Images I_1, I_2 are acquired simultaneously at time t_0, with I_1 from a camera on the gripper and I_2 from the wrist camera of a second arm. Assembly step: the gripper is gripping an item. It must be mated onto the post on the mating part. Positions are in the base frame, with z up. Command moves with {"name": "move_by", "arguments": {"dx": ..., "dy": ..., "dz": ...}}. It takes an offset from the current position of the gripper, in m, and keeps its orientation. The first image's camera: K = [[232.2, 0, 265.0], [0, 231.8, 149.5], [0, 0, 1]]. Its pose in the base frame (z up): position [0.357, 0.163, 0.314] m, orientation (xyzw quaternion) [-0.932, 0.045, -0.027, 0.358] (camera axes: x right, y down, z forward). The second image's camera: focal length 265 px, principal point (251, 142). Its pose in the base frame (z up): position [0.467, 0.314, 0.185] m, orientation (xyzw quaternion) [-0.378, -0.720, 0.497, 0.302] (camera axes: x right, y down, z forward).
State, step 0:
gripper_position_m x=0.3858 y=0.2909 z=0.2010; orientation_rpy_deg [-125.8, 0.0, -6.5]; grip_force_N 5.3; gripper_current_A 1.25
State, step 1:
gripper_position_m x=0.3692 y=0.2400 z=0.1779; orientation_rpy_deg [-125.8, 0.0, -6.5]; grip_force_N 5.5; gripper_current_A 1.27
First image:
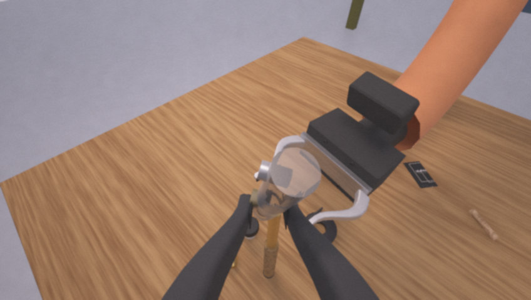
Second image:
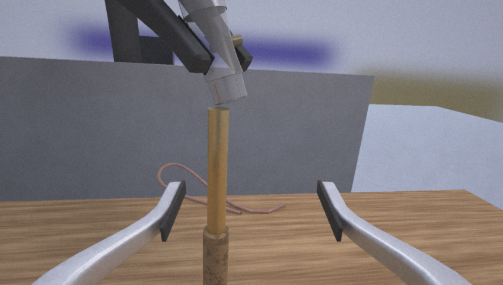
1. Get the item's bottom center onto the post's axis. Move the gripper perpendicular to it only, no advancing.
{"name": "move_by", "arguments": {"dx": 0.0081, "dy": -0.0007, "dz": 0.0000}}

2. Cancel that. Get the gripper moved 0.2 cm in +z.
{"name": "move_by", "arguments": {"dx": 0.0000, "dy": 0.0000, "dz": 0.0020}}
